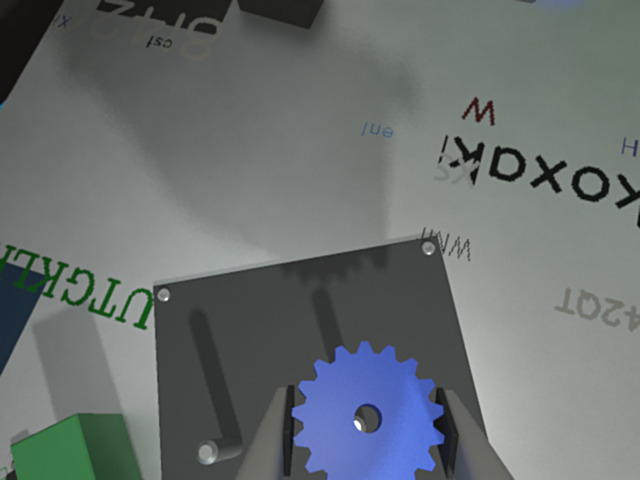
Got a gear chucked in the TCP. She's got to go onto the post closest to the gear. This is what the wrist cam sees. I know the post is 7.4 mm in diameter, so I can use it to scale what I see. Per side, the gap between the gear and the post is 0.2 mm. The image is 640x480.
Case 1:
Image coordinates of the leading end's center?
x=365, y=420
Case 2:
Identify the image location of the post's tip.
x=353, y=427
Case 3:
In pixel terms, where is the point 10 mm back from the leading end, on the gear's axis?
x=368, y=418
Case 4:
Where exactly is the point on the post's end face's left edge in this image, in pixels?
x=347, y=427
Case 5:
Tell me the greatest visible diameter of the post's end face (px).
15 px
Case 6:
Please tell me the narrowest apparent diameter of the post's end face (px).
14 px
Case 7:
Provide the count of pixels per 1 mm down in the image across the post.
3.3
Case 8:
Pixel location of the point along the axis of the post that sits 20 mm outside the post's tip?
x=351, y=429
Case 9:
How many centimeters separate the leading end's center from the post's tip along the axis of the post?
Unclear when looking along the axis: probably 0.00 to 1.80 cm. A look from the side would help.
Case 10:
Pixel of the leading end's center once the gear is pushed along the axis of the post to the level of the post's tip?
x=365, y=419
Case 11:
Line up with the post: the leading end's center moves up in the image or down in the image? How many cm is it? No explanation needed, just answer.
down, 0.24 cm
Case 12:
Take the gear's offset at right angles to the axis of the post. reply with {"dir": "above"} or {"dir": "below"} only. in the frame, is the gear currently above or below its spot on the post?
{"dir": "above"}
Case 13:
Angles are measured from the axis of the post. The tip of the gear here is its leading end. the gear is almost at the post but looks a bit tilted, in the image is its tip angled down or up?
its tip is angled down.
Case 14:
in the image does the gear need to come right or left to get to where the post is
left
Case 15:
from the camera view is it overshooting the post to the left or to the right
to the right
